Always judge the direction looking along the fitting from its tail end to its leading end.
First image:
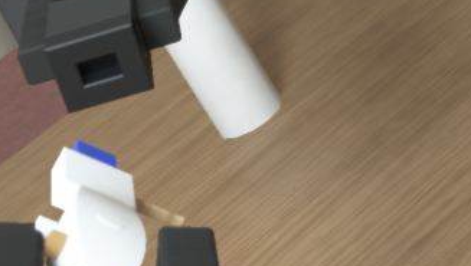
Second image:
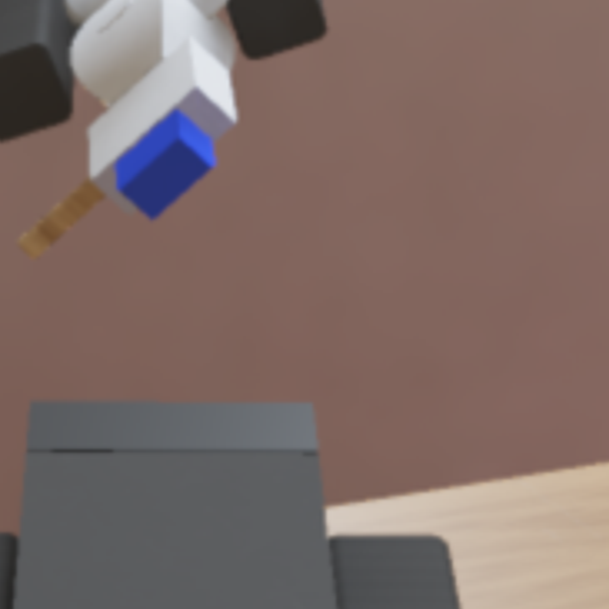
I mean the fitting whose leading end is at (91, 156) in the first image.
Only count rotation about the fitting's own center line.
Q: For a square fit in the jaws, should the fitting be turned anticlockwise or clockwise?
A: anticlockwise
